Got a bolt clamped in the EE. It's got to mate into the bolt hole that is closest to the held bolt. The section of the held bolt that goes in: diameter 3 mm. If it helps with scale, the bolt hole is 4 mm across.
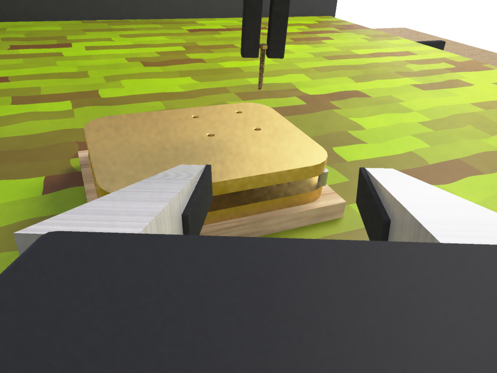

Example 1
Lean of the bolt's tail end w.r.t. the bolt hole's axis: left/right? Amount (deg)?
Right, 0.2°
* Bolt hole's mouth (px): (257, 129)
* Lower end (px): (260, 89)
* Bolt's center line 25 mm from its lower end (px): (263, 45)
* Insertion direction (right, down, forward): [-0.05, 0.86, 0.51]
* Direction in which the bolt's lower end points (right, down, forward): [-0.06, 0.85, 0.52]
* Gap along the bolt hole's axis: 24.7 mm
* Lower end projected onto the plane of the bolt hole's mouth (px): (257, 128)
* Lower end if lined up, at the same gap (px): (260, 89)
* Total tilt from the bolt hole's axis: 0.3°
